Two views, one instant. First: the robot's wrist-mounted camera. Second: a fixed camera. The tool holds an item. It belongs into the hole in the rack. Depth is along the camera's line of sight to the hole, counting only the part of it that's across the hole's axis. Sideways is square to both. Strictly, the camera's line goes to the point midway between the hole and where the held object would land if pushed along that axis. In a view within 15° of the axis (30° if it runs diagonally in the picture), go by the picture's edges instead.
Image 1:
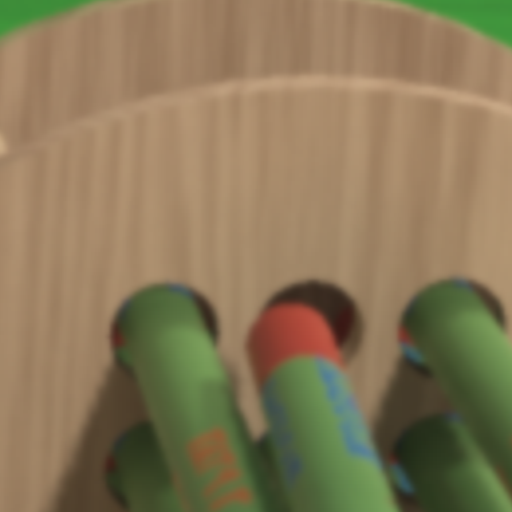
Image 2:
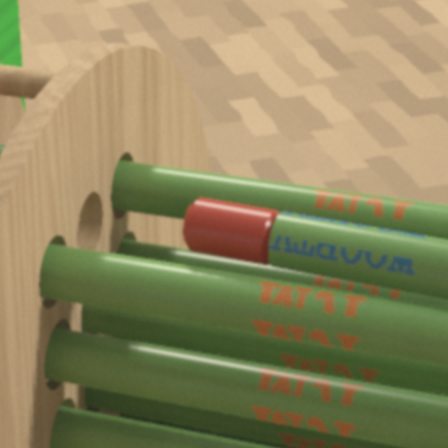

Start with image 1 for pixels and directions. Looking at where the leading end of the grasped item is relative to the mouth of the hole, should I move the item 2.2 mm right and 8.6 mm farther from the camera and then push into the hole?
Not yet. Swing the item's back end 3° right and 2° farther from the camera, pivoting on its leading end. Then make that move, and guide it straight in.
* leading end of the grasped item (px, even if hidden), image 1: (287, 341)
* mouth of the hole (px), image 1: (309, 332)
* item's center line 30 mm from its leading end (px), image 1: (334, 482)
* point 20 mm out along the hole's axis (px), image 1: (353, 415)
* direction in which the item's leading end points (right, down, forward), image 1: [-0.02, -0.30, 0.95]
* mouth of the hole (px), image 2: (89, 226)
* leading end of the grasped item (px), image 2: (190, 223)
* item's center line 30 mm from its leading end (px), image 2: (398, 261)
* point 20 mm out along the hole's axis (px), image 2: (217, 246)
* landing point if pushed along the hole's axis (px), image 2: (72, 206)
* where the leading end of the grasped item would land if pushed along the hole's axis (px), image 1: (250, 269)
